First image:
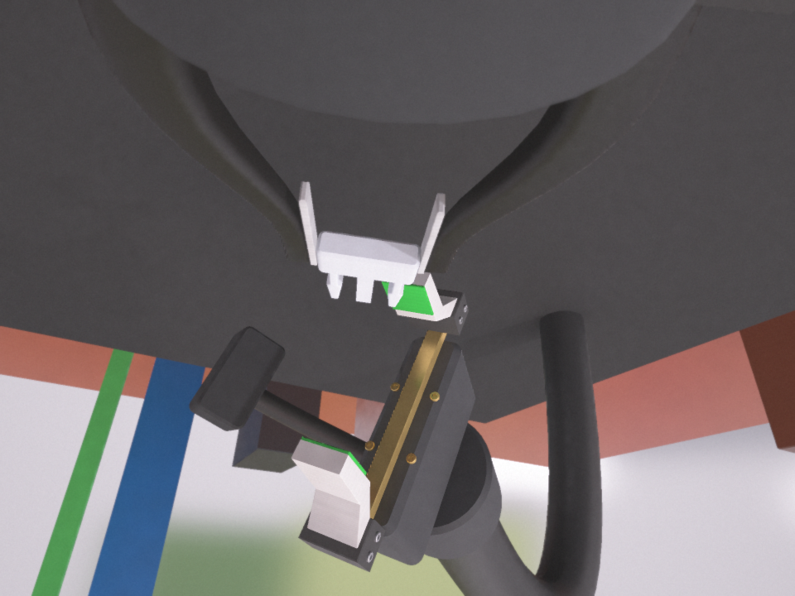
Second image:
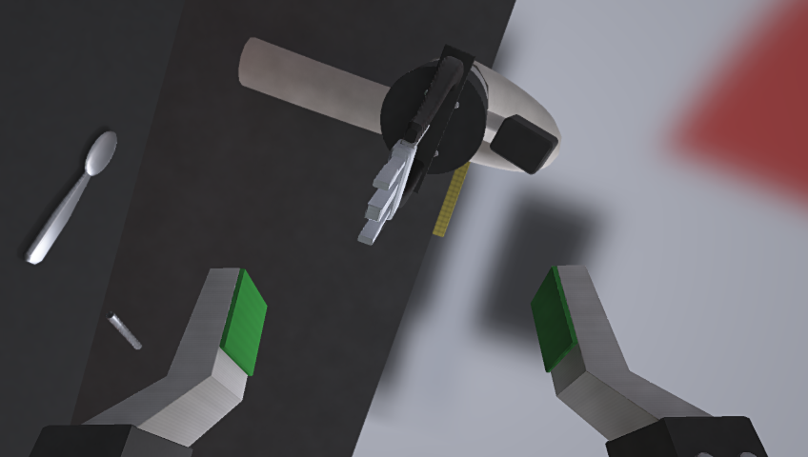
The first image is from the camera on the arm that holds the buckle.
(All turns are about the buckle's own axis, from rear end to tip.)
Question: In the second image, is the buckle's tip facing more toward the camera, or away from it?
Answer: Toward
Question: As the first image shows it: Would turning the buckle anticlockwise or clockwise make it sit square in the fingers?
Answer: Anticlockwise
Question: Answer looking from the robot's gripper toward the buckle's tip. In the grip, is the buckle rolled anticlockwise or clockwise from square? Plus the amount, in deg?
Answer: Clockwise, 4°
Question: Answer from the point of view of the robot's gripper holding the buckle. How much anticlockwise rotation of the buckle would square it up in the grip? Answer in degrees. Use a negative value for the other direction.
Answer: 4
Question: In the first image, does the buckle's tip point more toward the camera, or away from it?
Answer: Away
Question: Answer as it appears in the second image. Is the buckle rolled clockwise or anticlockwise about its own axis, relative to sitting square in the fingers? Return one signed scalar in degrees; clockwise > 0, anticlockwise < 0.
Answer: -4
